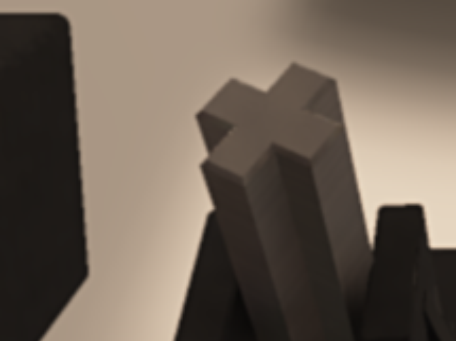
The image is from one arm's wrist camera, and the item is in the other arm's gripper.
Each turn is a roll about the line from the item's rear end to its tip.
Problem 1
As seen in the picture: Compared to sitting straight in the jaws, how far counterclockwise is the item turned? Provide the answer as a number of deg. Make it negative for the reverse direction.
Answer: -28.0

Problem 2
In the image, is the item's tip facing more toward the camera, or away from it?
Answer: toward

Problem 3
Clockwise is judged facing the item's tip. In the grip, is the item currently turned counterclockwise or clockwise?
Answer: clockwise
